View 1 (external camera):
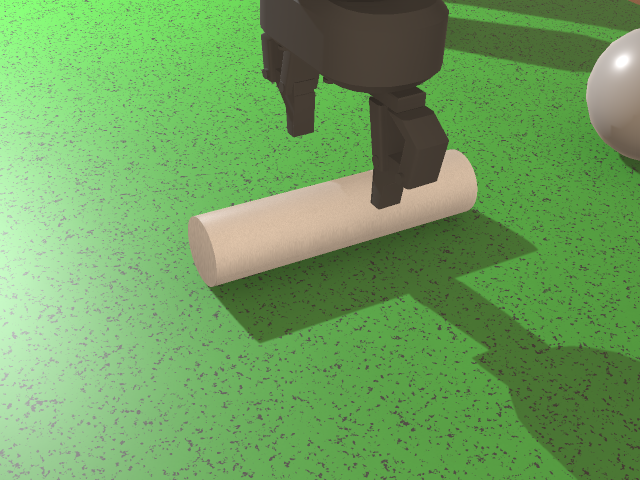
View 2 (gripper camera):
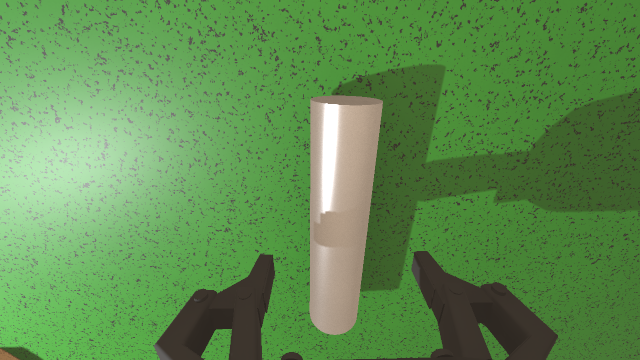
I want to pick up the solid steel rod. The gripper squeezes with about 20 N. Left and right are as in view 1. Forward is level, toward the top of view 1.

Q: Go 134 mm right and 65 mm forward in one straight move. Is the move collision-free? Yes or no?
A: Yes
